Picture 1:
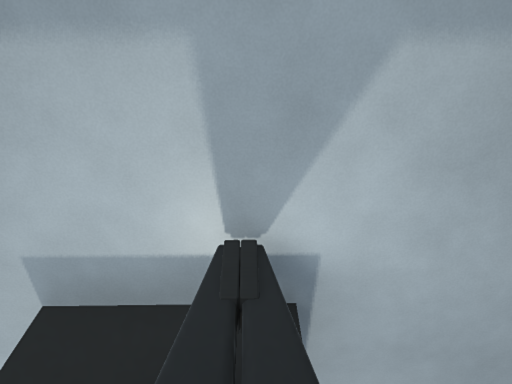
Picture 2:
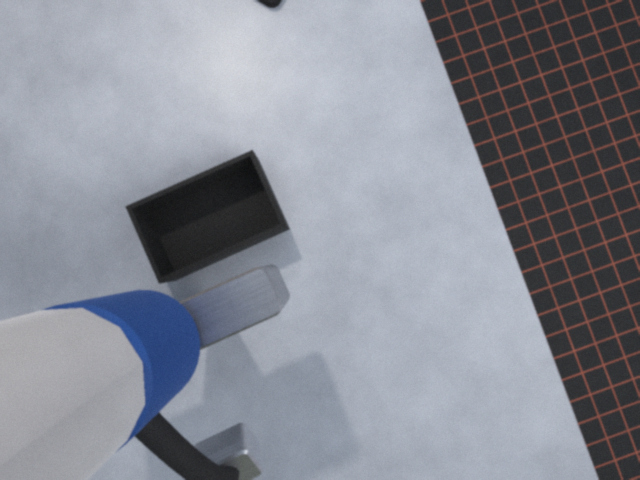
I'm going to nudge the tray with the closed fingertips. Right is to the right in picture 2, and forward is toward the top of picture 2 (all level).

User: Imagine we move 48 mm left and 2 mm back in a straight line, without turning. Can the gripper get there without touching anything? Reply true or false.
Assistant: true
